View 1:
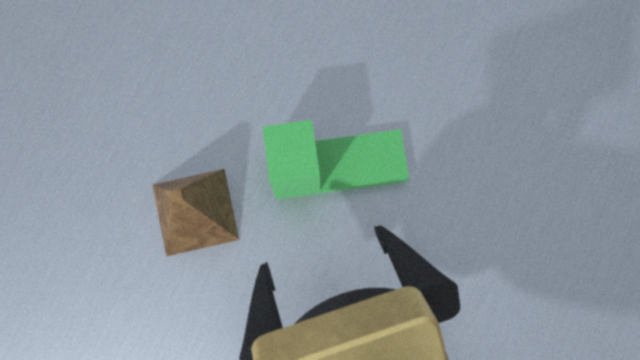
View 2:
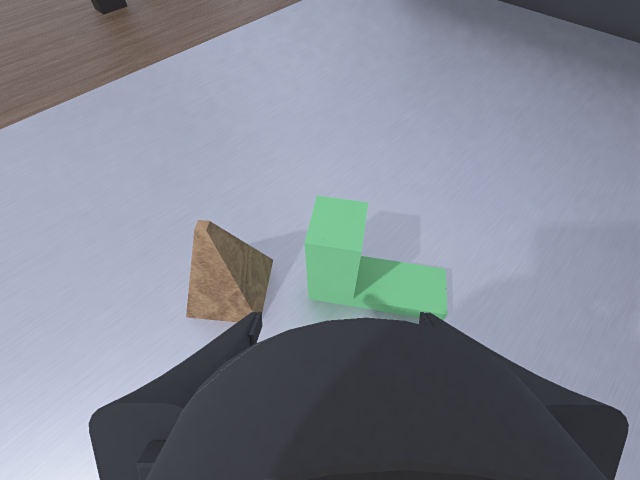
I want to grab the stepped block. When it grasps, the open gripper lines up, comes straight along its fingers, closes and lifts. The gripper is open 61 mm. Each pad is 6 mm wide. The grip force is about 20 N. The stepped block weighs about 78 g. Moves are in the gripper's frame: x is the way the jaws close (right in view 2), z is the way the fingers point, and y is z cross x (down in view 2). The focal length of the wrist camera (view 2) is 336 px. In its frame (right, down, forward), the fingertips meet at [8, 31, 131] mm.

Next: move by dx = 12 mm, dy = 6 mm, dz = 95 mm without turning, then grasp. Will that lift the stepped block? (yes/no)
yes

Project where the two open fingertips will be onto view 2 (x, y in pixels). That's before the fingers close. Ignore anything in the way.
[304, 257] and [395, 257]

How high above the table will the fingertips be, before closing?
17 mm

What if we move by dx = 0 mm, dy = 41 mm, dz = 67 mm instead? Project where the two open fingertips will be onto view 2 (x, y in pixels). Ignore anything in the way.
[284, 325] and [383, 326]

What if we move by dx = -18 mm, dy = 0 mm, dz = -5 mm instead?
[212, 325] and [375, 325]

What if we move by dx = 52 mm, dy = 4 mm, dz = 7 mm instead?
[392, 319] and [541, 319]

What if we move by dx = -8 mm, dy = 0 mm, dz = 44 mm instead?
[260, 277] and [378, 277]
